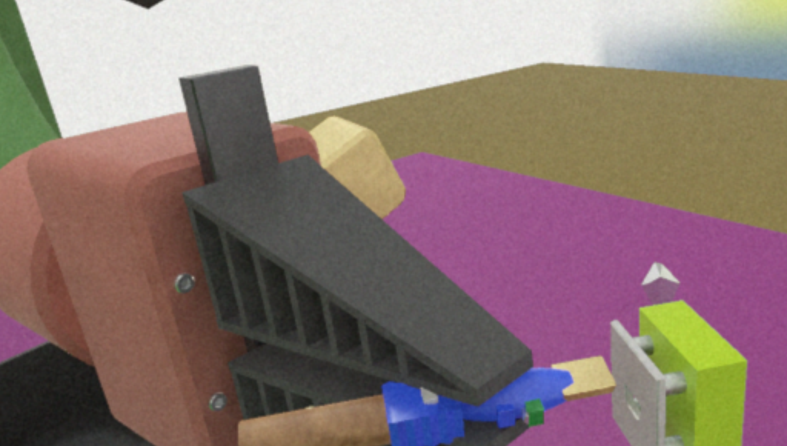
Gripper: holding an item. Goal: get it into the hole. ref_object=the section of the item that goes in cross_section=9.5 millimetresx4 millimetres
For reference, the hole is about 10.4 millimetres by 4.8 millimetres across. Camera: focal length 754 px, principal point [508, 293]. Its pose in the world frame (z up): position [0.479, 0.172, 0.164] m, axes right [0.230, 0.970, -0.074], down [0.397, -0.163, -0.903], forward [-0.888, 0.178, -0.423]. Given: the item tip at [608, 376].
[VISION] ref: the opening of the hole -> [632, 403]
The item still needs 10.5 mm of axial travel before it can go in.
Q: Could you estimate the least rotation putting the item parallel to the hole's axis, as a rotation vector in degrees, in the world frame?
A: [0, 0, 0]
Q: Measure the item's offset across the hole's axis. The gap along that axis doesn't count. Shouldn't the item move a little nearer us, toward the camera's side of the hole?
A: No
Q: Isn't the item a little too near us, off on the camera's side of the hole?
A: Yes
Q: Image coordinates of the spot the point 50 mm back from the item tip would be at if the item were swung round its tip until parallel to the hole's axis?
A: [375, 421]
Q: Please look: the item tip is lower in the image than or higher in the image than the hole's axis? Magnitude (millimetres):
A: Higher, 7.0 mm
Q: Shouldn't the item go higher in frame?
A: No
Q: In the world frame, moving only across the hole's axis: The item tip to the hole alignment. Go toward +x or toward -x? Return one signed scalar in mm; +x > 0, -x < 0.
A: -12.6
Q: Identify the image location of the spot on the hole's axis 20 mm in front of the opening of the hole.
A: [553, 419]
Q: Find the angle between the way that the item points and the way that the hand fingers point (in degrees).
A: 52 degrees
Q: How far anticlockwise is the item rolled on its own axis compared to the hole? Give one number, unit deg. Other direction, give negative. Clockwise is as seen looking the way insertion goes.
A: -13
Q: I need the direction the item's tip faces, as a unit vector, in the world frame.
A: [0.00, 1.00, 0.00]
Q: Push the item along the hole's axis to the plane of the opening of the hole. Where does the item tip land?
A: [653, 367]
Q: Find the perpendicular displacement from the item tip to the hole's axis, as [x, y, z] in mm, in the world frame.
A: [-12.6, 0.0, -17.1]
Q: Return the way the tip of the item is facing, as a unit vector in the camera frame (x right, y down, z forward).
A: [0.97, -0.16, 0.18]
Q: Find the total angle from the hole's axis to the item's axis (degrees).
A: 0 degrees
